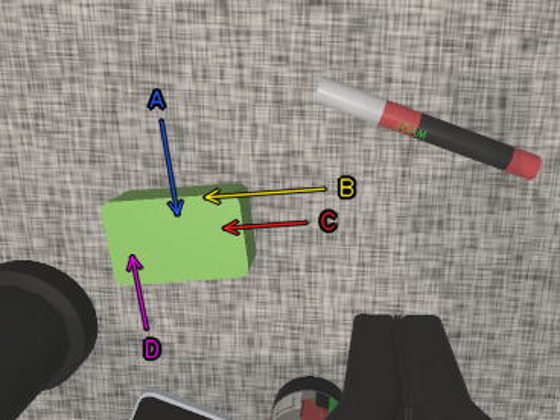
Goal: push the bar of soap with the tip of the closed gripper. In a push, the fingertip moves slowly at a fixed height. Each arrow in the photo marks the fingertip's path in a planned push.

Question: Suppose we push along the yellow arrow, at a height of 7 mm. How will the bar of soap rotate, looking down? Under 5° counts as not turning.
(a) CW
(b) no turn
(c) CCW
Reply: c
